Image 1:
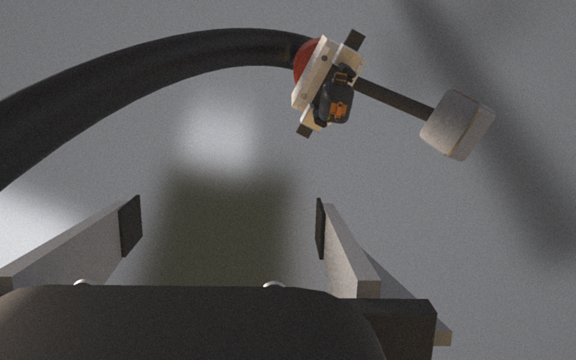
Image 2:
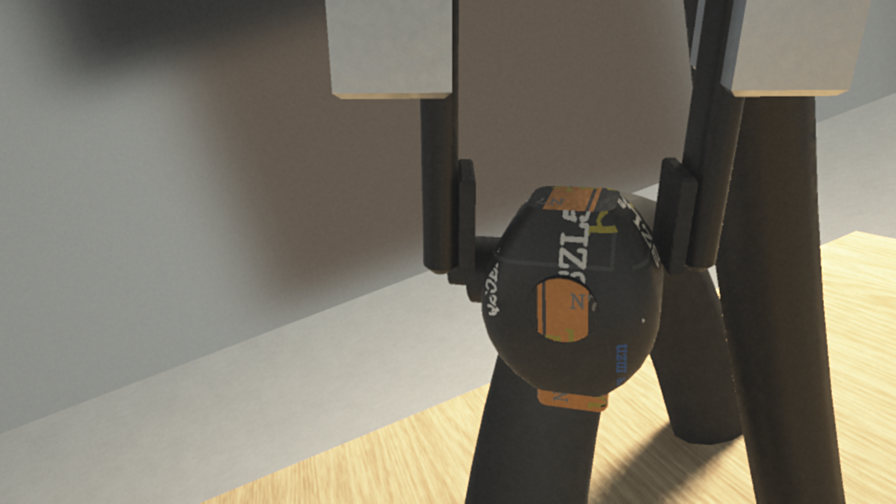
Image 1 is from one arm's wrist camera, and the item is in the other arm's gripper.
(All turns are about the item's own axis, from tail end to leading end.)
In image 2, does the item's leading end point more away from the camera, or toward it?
away

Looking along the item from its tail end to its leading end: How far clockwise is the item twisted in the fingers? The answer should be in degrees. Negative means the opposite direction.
19

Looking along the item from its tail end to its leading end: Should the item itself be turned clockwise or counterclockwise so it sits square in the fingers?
counterclockwise

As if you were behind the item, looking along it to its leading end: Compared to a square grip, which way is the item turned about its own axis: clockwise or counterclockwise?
clockwise
